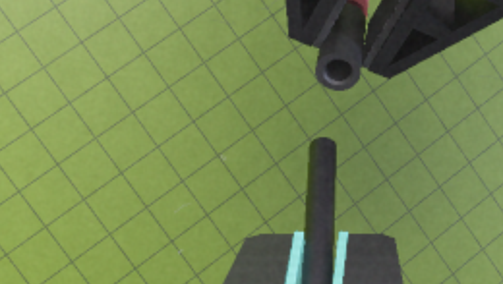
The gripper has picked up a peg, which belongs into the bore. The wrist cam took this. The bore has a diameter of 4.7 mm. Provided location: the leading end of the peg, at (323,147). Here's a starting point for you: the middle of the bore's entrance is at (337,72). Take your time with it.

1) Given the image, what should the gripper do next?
Swing the peg's tail end 4° to the left and 5° toward the viewer, pivoting on its tip. Shift the peg 0.6 mm to the right and 3.5 mm away from the viewer. Then guide it straight in.
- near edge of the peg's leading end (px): (324,137)
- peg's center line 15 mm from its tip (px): (320,215)
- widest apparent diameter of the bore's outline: 26 px
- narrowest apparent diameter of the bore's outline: 21 px
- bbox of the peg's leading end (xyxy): [309, 137, 336, 157]
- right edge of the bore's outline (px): (350,73)
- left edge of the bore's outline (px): (325,70)
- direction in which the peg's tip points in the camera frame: [-0.06, -0.57, 0.82]
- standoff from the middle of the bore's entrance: 27.5 mm
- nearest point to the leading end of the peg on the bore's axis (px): (324,164)
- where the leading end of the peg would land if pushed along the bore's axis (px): (336,55)
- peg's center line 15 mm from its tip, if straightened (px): (313,208)
